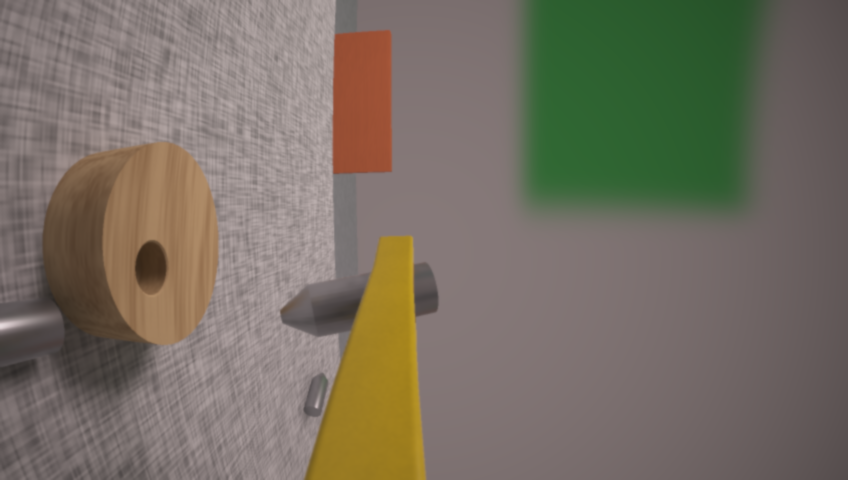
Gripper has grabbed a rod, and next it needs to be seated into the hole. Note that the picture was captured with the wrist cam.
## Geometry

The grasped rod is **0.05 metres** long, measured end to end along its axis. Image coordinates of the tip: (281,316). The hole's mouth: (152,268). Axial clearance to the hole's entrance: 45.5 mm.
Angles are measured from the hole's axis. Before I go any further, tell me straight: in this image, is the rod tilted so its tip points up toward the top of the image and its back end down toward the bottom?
No
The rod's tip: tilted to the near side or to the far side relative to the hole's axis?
Near side
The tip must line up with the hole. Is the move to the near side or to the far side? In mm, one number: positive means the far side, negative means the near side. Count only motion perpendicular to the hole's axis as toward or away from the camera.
-9.7
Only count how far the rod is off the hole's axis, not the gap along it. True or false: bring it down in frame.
False
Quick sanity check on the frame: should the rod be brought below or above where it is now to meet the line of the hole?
Above
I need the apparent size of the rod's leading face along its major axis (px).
14 px
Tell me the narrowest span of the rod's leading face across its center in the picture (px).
1 px
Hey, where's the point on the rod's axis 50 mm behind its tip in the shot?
(428,287)
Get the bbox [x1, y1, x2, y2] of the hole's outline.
[136, 241, 167, 295]
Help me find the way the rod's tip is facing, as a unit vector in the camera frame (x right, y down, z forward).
[-0.95, 0.17, -0.25]
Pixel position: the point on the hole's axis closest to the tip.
(270,269)
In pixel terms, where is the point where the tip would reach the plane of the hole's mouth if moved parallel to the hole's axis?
(167,310)
